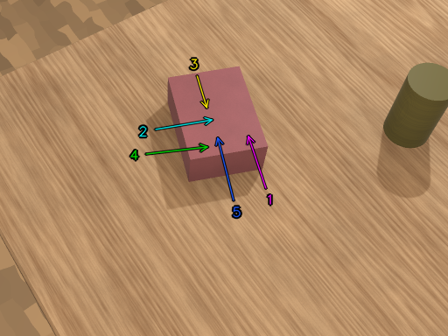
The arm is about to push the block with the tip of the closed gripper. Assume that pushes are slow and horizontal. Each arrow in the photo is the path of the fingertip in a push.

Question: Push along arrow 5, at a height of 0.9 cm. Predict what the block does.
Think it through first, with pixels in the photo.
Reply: The push goes from (233, 200) to (217, 137).
In the photo, it goes mostly up.
The center of mass is at (214, 122). Projected to the push's height, it's at (213, 128).
The push's line passes through the center of mass.
Pushing up, through the center of mass, slides it with almost no turn.
Answer: It slides along with almost no turn.
